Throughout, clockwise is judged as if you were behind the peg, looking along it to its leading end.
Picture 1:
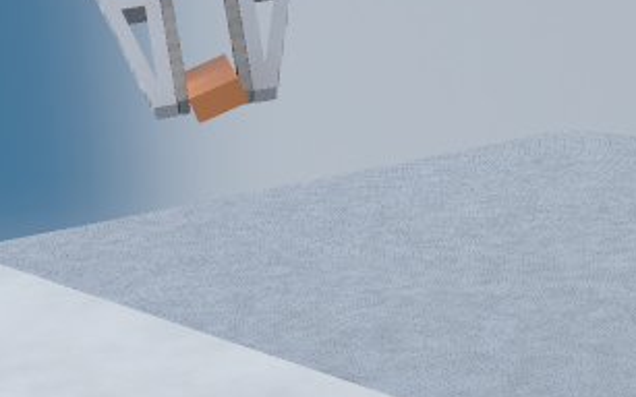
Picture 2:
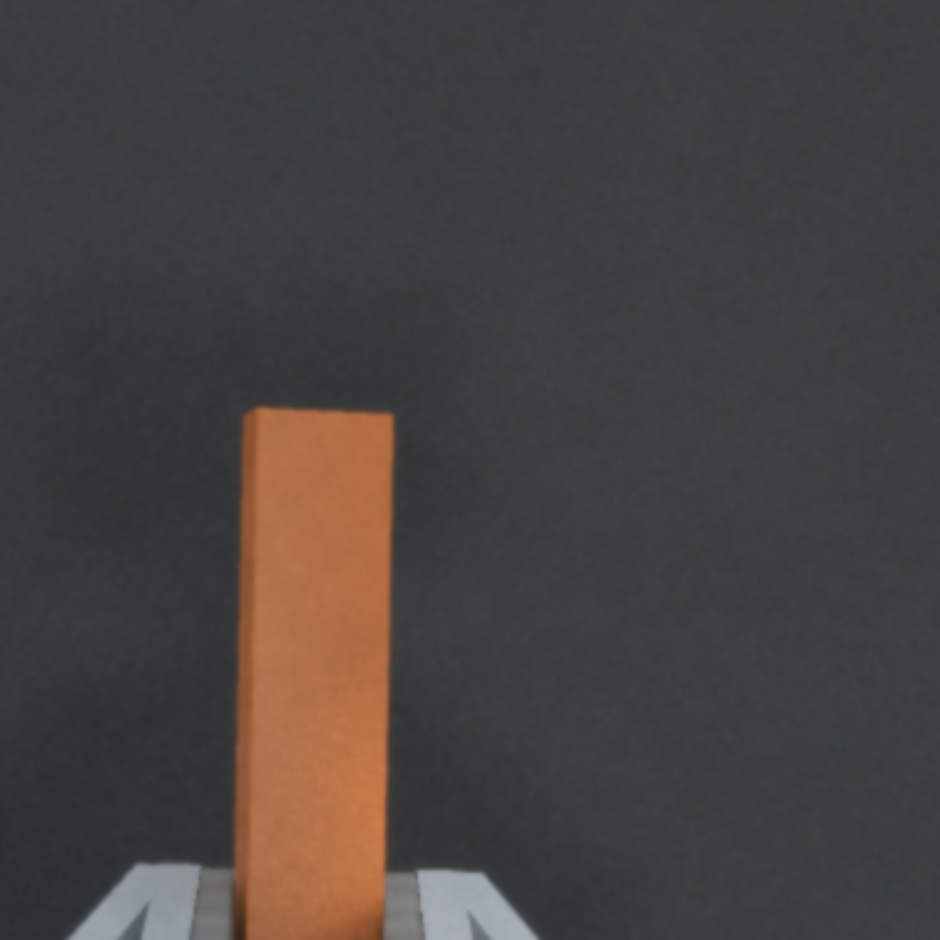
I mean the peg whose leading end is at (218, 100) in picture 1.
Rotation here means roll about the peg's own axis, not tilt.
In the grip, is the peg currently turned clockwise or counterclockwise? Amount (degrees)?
Clockwise, 14.1°
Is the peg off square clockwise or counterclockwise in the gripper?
Clockwise
